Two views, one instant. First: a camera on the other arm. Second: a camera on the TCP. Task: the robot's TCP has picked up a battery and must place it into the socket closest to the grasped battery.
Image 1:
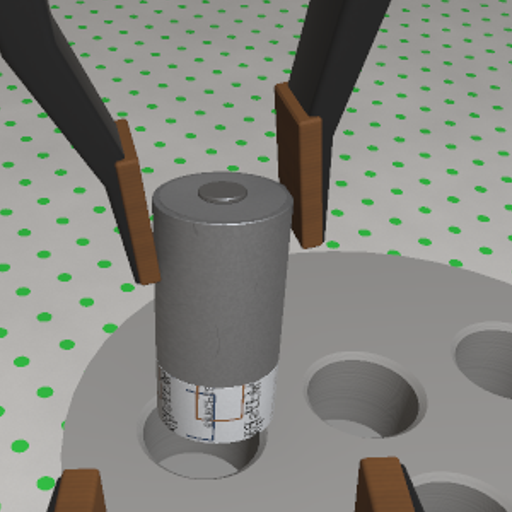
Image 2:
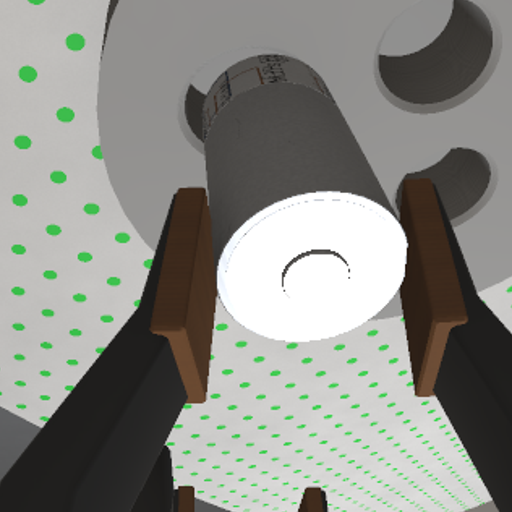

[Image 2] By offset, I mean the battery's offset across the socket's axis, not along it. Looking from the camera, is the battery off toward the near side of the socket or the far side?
Near side
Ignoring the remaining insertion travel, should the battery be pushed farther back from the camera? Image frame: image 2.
Yes.
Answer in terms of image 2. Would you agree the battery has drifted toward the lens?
Yes
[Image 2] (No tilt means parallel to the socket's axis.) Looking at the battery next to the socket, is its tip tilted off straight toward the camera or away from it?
Its tip is tilted off away from the camera.
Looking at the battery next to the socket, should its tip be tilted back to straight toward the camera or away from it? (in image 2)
Its tip should be tilted back toward the camera.
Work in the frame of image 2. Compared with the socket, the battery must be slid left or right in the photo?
Left
